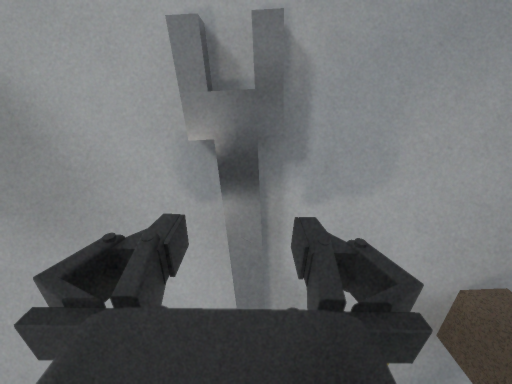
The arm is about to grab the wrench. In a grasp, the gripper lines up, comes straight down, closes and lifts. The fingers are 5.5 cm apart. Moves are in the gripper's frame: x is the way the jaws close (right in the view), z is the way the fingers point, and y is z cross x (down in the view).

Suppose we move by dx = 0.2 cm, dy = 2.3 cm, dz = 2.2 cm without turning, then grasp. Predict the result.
It's held firmly, and lifts cleanly.

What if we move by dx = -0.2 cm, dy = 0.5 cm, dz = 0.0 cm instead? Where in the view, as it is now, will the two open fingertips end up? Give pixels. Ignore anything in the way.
[185, 238] and [288, 240]

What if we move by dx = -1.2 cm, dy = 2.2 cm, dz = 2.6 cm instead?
[184, 233] and [265, 235]

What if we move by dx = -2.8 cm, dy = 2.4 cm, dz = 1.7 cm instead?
[154, 243] and [240, 245]
